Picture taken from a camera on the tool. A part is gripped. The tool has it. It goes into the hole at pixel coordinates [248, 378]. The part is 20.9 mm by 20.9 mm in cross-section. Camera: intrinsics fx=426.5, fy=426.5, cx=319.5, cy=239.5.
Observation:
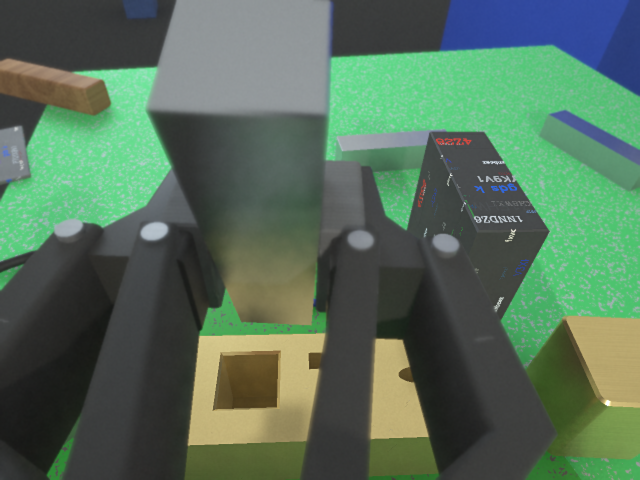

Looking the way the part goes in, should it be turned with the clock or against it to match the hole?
Against it
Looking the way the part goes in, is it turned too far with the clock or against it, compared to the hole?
With it
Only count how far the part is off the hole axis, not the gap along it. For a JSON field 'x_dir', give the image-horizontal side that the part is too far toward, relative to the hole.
right
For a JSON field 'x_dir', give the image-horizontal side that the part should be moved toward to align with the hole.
left
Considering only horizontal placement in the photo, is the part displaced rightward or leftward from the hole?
It's displaced rightward.
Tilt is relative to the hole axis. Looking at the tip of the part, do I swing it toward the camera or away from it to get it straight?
Toward
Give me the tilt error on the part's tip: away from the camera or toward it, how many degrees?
Away from the camera, 19.4°
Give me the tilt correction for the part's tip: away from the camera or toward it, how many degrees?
Toward the camera, 19.4°
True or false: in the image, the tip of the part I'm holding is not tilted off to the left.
True
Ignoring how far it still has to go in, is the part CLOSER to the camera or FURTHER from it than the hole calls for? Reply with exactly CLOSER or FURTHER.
FURTHER
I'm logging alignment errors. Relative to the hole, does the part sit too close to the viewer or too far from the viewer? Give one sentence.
It sits too far from the viewer.
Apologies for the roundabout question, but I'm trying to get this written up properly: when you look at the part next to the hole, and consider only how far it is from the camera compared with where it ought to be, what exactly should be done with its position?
Move it closer to the camera
